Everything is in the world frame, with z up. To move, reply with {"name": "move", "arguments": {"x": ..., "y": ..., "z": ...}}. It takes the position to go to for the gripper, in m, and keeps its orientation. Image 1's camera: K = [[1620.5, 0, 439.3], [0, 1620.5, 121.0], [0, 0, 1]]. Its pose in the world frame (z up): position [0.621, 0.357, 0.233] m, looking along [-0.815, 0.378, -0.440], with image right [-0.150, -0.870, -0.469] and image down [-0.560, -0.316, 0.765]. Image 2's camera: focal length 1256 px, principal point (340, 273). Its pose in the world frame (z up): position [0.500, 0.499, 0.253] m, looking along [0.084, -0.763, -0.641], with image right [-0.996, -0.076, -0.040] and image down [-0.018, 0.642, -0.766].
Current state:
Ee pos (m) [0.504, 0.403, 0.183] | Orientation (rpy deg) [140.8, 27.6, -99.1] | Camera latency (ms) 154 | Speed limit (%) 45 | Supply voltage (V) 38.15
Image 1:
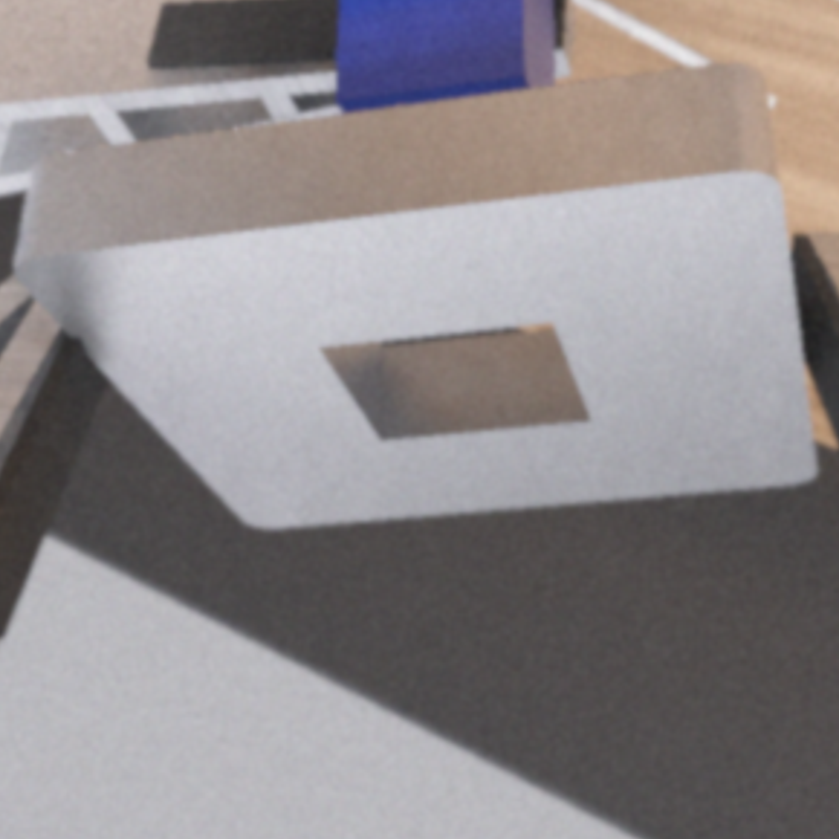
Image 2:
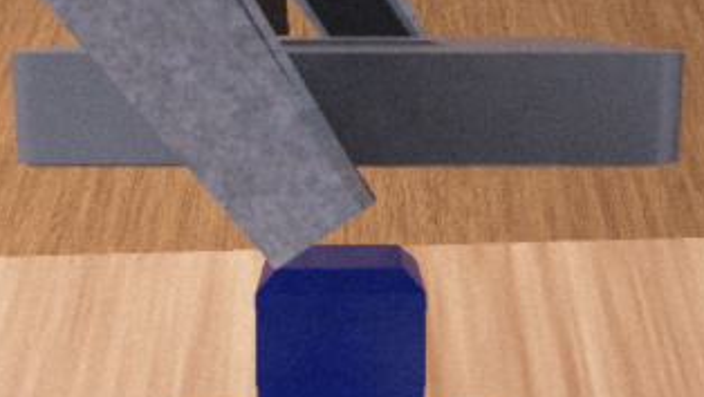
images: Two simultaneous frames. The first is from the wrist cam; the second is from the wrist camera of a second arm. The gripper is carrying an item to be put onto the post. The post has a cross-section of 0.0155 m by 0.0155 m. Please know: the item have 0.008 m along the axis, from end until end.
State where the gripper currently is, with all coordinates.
[0.504, 0.403, 0.183]
